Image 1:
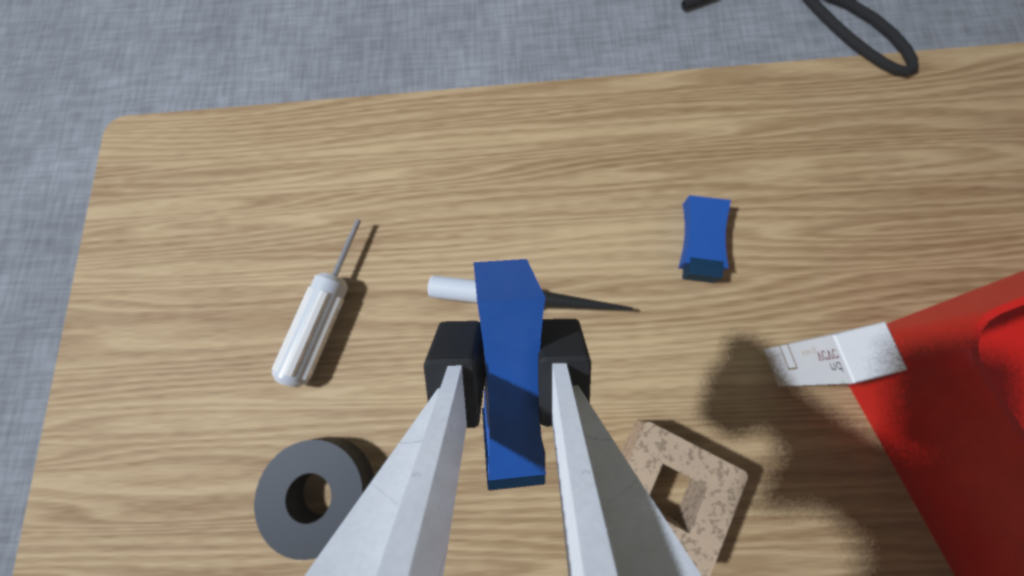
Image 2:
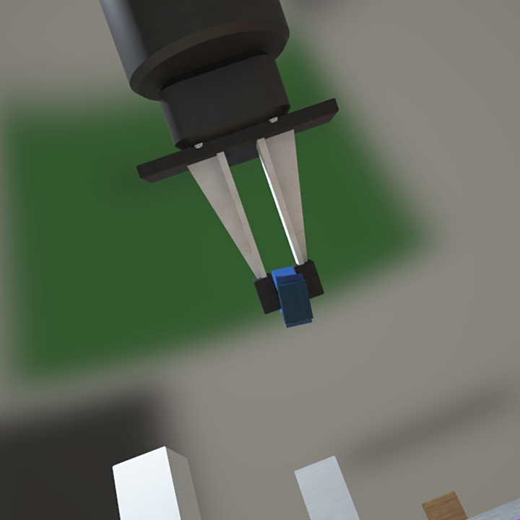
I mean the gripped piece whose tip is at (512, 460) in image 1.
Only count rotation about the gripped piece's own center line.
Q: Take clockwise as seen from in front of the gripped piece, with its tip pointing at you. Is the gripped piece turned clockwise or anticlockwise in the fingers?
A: Clockwise

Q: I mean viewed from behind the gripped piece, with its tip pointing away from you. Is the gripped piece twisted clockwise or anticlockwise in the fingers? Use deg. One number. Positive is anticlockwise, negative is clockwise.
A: 7

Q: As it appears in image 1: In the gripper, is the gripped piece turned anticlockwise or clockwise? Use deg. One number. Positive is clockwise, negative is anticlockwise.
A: -7
